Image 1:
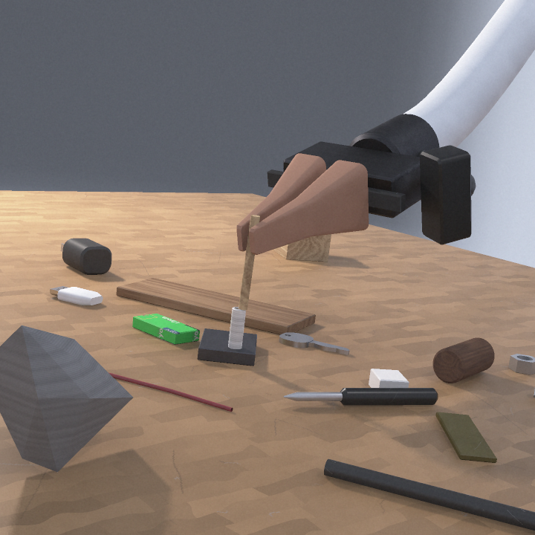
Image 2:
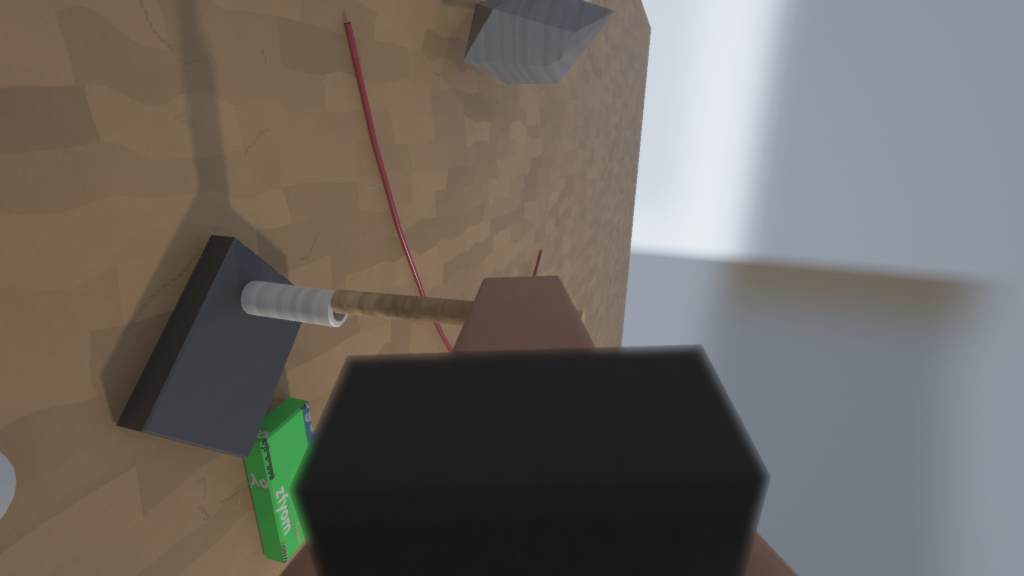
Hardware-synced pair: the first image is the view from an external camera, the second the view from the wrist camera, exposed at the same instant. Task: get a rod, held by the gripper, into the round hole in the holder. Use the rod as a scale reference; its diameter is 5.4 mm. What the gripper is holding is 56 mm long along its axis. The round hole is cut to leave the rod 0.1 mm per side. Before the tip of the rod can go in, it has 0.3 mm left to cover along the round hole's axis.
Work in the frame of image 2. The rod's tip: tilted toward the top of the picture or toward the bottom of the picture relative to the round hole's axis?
Down
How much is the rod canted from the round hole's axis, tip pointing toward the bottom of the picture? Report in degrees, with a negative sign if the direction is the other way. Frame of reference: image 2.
2
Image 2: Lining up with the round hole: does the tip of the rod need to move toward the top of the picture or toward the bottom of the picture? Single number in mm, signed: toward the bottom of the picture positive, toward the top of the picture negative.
2
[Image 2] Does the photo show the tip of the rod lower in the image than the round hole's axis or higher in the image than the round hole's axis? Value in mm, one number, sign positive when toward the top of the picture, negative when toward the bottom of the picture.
2
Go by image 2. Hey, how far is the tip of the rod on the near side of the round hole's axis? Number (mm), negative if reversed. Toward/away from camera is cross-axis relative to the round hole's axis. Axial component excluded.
2
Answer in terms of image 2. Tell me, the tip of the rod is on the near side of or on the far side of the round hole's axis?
Near side
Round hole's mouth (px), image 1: (239, 308)
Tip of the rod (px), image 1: (242, 308)
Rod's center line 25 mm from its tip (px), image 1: (248, 267)
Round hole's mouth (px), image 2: (340, 309)
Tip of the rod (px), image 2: (338, 301)
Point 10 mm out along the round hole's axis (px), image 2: (378, 315)
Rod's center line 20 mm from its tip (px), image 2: (418, 308)
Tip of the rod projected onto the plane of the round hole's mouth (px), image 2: (337, 301)
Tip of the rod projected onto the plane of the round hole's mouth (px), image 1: (242, 309)
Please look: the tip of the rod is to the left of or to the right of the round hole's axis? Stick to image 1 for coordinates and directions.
Right
